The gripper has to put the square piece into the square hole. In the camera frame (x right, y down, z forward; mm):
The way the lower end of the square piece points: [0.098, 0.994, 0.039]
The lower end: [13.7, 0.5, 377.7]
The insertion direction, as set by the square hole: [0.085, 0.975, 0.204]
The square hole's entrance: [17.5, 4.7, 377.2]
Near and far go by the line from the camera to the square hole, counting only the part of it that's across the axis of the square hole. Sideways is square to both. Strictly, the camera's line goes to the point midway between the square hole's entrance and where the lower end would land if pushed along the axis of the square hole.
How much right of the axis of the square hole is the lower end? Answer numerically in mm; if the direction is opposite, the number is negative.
-4

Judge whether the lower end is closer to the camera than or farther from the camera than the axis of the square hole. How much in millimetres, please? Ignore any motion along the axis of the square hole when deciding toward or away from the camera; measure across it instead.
farther, 1 mm

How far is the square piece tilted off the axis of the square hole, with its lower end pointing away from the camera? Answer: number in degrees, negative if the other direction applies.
-9

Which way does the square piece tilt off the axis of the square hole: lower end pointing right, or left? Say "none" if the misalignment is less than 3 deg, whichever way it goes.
none
